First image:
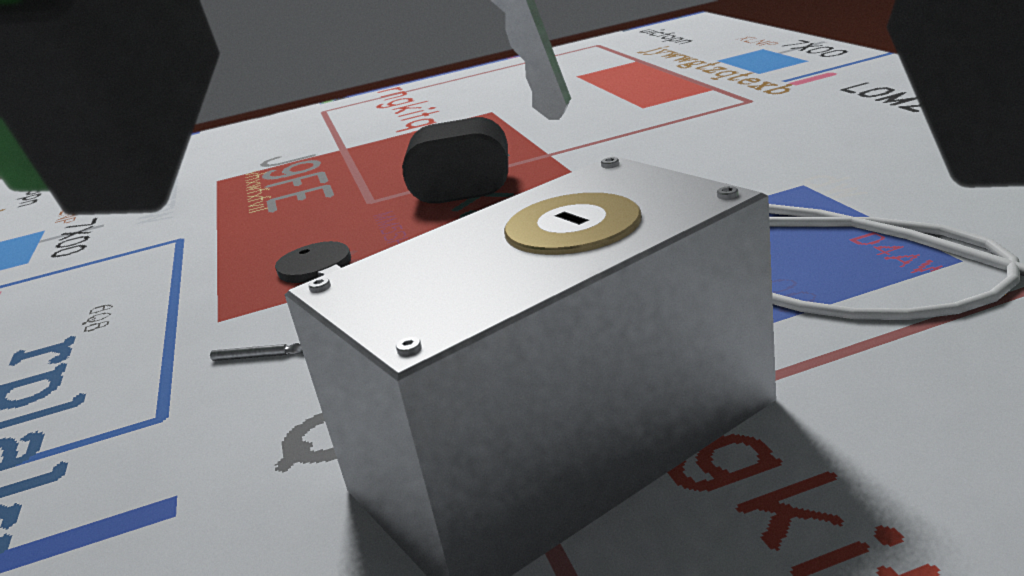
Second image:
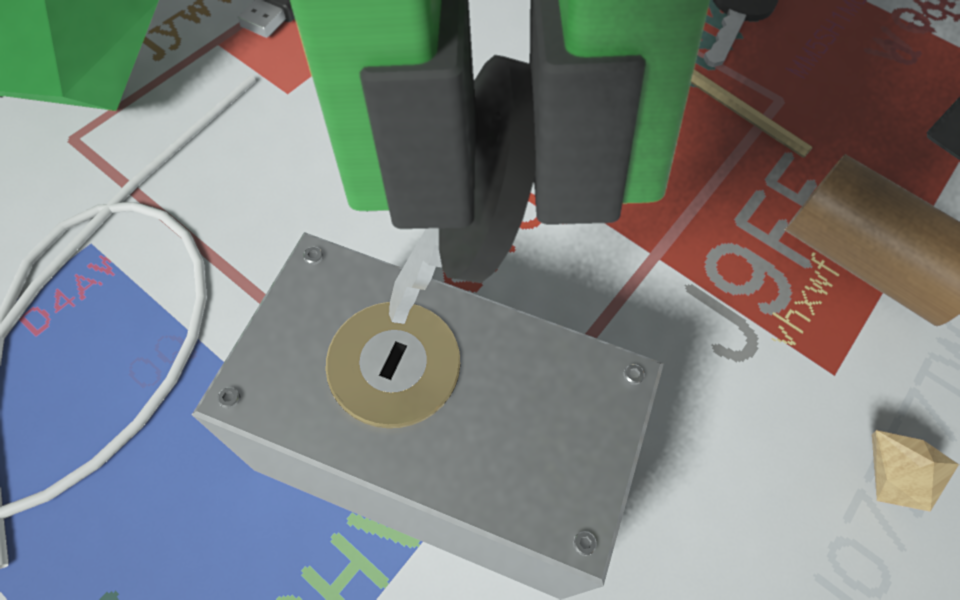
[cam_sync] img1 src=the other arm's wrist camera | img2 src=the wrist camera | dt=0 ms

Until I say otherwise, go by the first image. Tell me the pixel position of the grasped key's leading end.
[556, 116]

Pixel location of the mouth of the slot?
[571, 218]

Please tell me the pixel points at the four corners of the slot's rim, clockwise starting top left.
[553, 216], [564, 211], [590, 220], [579, 225]

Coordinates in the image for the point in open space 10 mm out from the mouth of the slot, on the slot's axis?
[564, 170]

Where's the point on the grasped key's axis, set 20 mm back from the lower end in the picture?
[518, 19]

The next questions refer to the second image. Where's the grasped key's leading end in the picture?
[395, 309]

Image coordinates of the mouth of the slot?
[393, 360]

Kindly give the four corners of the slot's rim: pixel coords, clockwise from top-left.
[395, 340], [407, 345], [391, 380], [378, 375]

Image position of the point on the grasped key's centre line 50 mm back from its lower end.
[500, 144]

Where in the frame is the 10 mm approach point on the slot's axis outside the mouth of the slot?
[389, 341]

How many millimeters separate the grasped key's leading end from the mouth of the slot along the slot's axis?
21 mm

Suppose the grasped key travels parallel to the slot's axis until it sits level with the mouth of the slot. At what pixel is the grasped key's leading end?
[402, 355]

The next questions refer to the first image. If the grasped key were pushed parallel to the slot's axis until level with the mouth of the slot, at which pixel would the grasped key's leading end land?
[572, 222]

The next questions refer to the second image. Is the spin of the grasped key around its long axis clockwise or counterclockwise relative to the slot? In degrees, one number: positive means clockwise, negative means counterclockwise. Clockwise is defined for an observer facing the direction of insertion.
-21.2

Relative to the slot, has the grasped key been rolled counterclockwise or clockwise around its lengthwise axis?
counterclockwise

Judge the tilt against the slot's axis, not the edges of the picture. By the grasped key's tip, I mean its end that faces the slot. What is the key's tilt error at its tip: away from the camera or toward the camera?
The tip is off by 6.5° away from the camera.

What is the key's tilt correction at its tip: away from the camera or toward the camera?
The tip needs 6.5° toward the camera.

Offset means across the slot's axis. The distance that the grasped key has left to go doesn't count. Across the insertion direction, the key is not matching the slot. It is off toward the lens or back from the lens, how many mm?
Back from the lens, 1 mm.

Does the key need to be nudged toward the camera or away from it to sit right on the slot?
Toward it

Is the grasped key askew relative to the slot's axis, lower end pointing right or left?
left

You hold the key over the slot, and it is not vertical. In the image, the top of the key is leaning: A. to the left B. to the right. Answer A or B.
B

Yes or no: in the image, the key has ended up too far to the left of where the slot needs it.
No

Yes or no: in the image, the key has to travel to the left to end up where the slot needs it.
Yes

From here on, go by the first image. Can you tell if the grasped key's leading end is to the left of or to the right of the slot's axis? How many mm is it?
0 mm

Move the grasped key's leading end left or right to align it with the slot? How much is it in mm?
0 mm

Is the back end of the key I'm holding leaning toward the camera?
Yes.

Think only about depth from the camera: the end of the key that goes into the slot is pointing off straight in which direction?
Away from the camera
